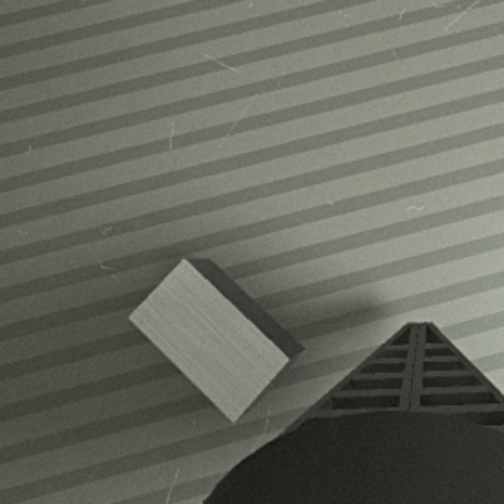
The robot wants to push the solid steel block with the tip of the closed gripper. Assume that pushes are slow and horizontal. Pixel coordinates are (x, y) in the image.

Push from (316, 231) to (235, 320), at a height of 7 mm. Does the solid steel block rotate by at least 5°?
No.
